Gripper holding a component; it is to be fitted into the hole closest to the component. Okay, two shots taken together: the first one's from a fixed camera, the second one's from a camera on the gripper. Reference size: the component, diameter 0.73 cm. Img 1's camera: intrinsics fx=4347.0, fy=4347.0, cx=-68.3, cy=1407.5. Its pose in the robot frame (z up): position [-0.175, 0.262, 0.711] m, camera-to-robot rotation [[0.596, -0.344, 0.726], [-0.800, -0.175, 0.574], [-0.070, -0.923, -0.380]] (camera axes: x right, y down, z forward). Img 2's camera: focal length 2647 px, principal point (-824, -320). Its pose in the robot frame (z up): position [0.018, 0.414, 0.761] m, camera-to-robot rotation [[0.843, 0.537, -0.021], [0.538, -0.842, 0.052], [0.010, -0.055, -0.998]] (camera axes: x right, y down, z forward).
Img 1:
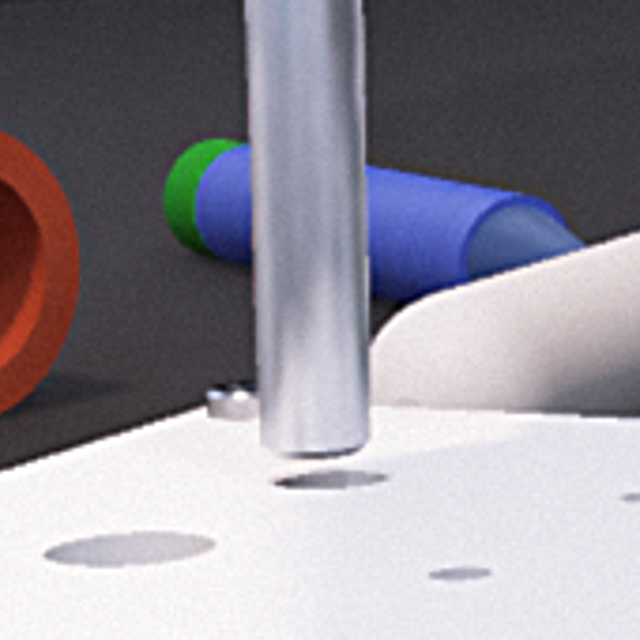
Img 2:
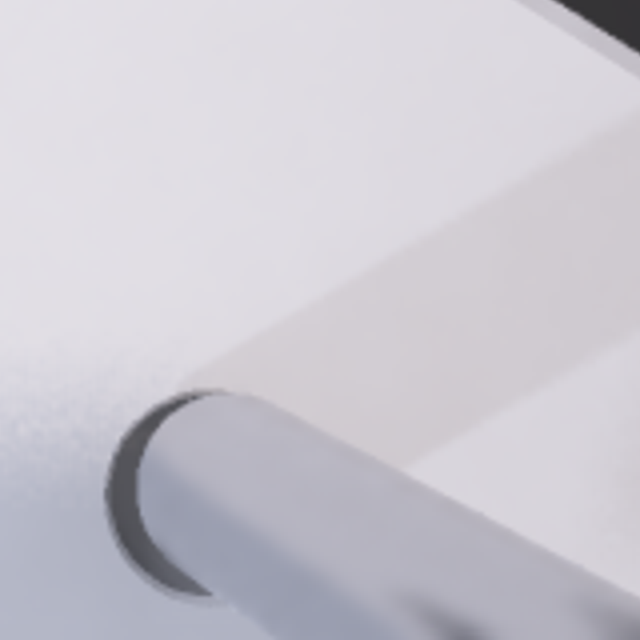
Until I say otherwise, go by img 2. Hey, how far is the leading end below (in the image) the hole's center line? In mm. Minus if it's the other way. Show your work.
Leading end at (224, 484), hole at (211, 497)
Gap along the axis ≈ 1.7 mm
Pushed straight in, it lands at (207, 474)
Its miss has a component of 23.9 px up in the image
Scale that way ≈ 26.07 px/mm
Offset = 23.9 / 26.07 = 0.9 mm
Final answer: -0.9
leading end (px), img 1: (316, 452)
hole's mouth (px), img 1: (331, 477)
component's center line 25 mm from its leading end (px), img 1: (304, 52)
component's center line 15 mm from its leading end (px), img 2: (412, 602)
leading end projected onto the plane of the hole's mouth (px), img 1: (317, 478)
